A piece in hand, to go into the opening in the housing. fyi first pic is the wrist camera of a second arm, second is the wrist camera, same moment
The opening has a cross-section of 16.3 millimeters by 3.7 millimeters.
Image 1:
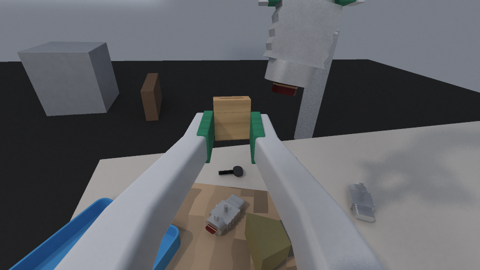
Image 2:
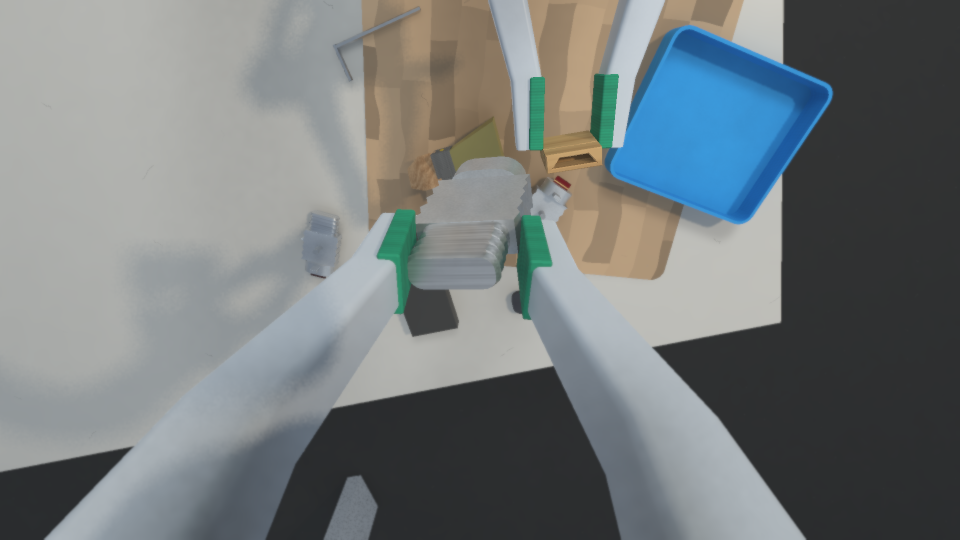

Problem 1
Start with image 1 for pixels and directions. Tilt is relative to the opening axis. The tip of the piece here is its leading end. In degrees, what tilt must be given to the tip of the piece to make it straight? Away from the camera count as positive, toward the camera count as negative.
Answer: +5°
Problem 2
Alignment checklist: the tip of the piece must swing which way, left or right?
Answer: right
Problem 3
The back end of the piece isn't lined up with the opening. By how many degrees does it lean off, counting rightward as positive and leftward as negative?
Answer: +10°
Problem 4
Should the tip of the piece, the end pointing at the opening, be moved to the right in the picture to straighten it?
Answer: Yes
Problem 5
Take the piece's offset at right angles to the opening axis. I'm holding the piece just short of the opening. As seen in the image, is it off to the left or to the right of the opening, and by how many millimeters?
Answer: To the right, 29.6 mm
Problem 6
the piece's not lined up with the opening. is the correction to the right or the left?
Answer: to the left
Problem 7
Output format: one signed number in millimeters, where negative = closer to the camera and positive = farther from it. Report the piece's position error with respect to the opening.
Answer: 6.3
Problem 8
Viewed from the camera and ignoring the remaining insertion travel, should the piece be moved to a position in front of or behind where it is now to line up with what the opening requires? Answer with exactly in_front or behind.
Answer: in_front
